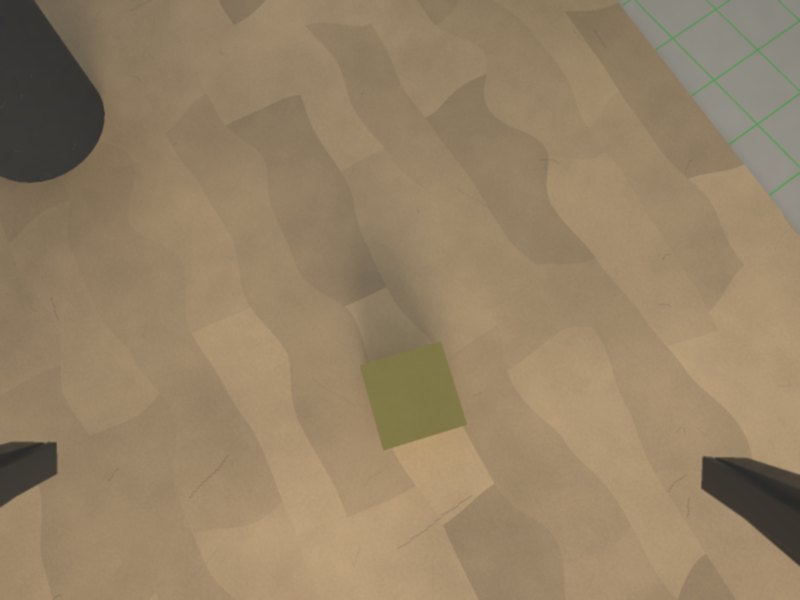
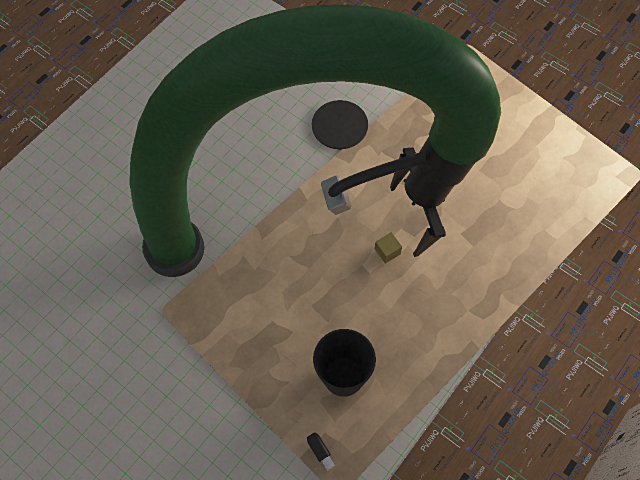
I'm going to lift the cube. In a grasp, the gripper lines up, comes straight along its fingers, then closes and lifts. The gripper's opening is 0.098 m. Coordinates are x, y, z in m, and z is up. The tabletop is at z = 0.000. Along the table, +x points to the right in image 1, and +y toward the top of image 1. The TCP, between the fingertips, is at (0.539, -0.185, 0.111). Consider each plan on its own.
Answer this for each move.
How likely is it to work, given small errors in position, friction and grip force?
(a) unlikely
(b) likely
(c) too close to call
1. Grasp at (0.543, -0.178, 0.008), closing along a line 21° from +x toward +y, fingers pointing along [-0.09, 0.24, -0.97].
b
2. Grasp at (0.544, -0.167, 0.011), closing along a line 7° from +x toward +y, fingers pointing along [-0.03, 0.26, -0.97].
b
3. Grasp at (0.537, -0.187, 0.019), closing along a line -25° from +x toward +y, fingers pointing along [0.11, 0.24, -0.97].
a
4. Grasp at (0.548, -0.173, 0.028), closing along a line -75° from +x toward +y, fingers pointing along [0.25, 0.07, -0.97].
c
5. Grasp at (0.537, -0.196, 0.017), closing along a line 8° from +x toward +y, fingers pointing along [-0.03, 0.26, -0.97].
a
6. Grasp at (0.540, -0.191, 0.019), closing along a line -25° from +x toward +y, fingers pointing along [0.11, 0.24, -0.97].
a
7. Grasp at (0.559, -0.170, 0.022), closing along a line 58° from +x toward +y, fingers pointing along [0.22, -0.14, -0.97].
a
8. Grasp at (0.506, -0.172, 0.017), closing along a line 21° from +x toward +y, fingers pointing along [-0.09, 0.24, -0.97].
a
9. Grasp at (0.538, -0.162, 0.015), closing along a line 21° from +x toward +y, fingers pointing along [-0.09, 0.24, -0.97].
b
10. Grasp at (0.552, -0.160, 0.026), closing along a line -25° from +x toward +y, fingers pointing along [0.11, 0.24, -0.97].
a
